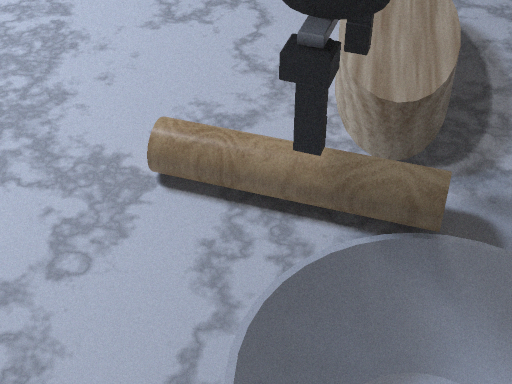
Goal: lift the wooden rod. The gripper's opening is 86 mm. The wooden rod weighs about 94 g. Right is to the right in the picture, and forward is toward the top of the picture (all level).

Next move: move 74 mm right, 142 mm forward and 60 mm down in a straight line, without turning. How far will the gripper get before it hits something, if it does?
About 103 mm
